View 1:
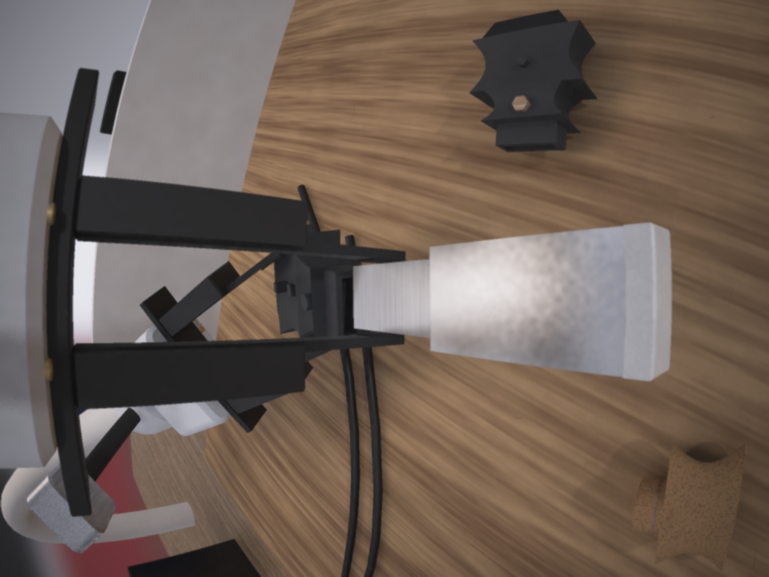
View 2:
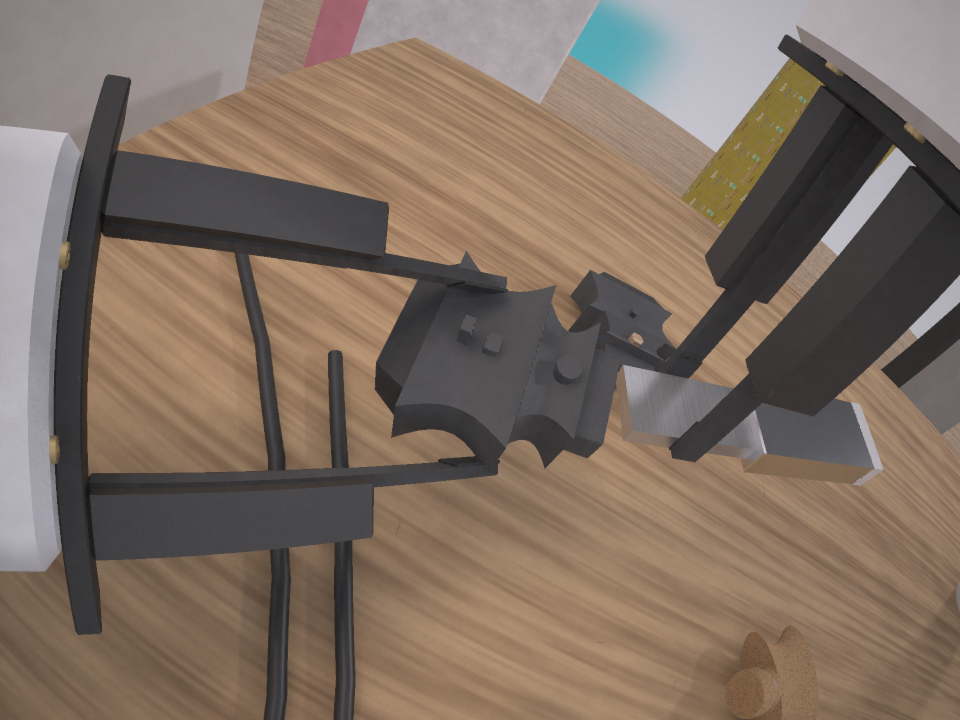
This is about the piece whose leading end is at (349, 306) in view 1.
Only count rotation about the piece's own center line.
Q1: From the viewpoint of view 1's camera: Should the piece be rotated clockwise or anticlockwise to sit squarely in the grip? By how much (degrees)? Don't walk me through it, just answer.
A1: Anticlockwise, 30 degrees
